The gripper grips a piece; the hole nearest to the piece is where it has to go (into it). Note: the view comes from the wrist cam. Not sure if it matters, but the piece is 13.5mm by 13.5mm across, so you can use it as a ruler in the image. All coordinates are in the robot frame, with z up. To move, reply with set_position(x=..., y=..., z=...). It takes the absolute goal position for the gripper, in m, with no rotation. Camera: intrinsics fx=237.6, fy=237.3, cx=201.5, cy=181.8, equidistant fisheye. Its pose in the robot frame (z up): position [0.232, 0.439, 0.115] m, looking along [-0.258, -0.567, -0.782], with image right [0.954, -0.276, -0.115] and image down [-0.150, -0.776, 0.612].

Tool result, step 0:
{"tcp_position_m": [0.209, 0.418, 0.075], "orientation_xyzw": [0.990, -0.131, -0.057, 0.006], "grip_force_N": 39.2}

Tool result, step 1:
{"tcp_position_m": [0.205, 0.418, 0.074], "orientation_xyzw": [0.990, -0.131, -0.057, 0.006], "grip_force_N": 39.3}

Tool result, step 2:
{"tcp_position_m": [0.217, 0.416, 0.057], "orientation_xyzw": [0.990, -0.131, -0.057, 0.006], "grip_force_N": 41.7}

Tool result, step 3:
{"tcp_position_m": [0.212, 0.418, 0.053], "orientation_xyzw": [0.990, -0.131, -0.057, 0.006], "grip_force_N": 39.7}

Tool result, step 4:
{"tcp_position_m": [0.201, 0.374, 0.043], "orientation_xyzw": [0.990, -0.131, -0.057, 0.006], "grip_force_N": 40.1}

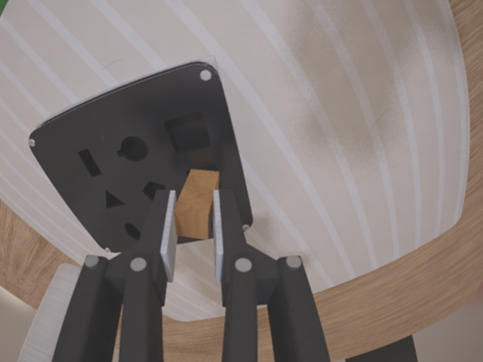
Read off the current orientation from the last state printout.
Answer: [0.990, -0.131, -0.057, 0.006]

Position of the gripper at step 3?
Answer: [0.212, 0.418, 0.053]

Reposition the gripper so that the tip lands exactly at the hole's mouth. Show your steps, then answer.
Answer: Now at [0.201, 0.374, 0.043]
Move by [-0.001, -0.001, -0.003]
x: 0.201 - 0.001 = 0.200
y: 0.374 - 0.001 = 0.373
z: 0.043 - 0.003 = 0.040
Answer: set_position(x=0.200, y=0.373, z=0.040)
